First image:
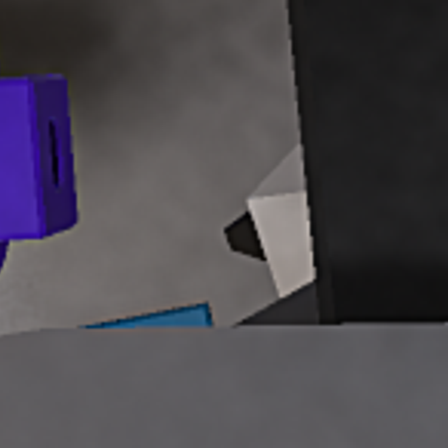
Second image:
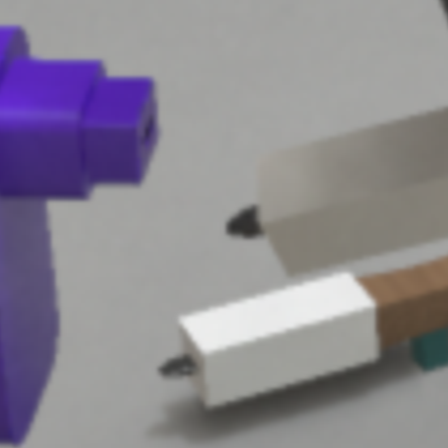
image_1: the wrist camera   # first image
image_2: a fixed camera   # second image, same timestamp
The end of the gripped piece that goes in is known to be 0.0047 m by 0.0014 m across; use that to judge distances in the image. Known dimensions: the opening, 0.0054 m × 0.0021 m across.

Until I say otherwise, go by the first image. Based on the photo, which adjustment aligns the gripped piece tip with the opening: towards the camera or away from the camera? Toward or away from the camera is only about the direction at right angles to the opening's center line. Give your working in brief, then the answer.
The first image: tip at (228, 239), opening at (56, 154)
The second image: tip at (227, 228), opening at (148, 131)
Let g be the gap along the axis, d the offset away from the first image's camera, and s the offset downward in the first image
s ≈ 7.7 mm
In the first image it looks 12.9 mm out along the axis: 0.96 g + 0.3 d - 0.01 s = 12.9
In the second image it looks 11.4 mm across the axis (down is positive): 0.9 d + 0.44 s = 11.4
Solving: g = 10.7 mm, d = 8.9 mm
Answer: Towards
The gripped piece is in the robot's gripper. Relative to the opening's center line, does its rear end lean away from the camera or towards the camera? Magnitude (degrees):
Towards, 16°
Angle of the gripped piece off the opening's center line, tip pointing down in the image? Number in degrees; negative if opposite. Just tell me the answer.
4
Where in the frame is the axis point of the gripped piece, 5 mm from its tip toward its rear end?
(283, 231)
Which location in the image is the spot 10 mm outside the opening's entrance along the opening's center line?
(186, 145)
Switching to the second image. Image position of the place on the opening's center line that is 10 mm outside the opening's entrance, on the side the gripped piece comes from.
(227, 134)
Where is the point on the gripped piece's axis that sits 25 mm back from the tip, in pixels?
(423, 178)
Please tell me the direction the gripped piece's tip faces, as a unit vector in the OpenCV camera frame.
[-0.93, 0.26, 0.25]
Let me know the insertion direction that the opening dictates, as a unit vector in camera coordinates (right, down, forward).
[-0.98, -0.02, 0.22]
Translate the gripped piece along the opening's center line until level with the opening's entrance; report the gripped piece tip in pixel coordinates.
(140, 224)
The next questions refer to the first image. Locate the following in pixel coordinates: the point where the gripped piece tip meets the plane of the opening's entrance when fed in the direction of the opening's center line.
(96, 248)
